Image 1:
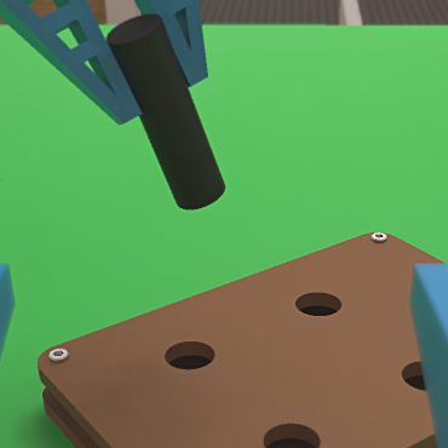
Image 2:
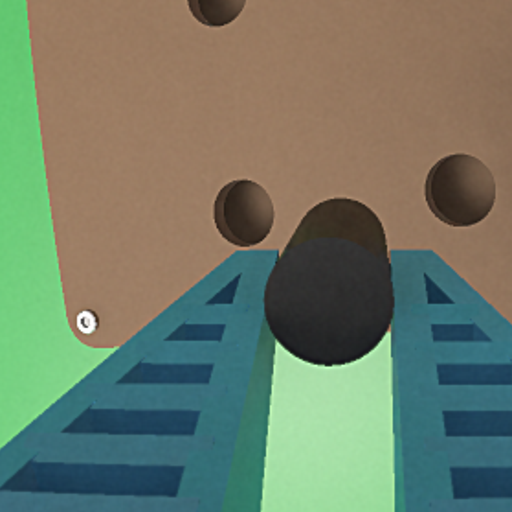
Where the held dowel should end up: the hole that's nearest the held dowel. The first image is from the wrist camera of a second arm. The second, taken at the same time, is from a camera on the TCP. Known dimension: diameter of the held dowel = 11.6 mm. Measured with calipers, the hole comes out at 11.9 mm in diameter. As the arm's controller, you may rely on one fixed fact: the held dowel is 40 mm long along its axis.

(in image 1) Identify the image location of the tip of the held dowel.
(200, 193)
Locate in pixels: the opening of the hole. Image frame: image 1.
(189, 355)
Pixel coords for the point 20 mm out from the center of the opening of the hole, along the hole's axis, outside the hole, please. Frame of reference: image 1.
(185, 281)
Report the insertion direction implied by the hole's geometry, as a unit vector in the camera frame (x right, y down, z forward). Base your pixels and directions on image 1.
[0.01, 0.84, 0.54]
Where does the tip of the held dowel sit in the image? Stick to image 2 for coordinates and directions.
(340, 243)
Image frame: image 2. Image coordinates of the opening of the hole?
(459, 190)
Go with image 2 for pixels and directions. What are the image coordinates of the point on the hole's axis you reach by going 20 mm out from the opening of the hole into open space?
(427, 200)
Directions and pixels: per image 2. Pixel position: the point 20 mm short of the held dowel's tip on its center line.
(335, 267)
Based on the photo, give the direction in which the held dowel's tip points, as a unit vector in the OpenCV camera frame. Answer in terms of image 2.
[0.00, -0.21, 0.98]
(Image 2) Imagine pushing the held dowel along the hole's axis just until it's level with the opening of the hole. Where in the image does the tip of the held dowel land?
(421, 215)
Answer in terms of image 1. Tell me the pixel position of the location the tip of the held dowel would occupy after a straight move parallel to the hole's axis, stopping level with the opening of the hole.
(206, 339)
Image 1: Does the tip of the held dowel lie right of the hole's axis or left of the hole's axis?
right
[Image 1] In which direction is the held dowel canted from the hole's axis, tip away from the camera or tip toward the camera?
away
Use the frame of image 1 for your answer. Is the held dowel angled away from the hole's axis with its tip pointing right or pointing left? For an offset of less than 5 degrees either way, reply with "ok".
right
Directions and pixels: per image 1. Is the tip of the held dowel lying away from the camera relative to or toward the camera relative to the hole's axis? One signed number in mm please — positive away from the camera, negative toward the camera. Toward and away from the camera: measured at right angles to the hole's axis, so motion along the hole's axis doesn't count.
+6.5
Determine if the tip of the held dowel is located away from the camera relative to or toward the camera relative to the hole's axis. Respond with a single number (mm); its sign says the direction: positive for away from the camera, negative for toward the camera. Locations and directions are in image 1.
+6.5
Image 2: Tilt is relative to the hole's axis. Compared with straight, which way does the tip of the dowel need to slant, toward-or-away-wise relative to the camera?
Toward the camera
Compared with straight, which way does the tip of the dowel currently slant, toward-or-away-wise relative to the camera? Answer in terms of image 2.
Away from the camera
